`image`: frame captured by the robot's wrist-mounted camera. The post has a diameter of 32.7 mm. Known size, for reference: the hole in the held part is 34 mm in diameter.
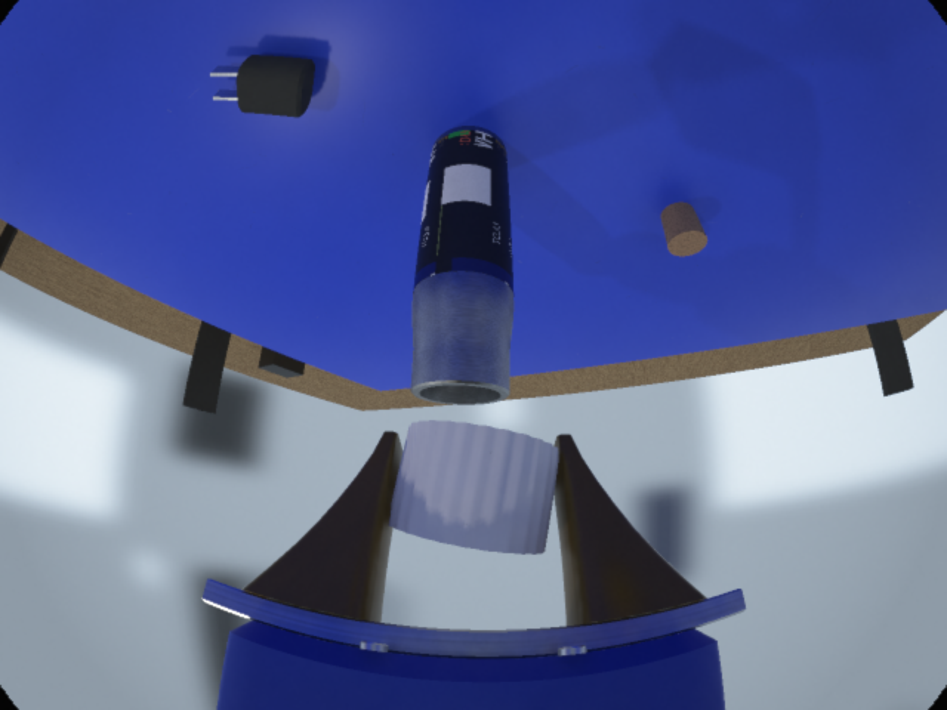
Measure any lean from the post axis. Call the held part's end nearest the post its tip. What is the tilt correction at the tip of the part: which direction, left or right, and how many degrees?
Left, 9°
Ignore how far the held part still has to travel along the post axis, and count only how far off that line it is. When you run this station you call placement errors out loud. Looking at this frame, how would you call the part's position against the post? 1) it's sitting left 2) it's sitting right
2
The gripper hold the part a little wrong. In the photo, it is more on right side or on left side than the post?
Right side
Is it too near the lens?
Yes
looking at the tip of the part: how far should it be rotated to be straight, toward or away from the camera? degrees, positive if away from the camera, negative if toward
-5°
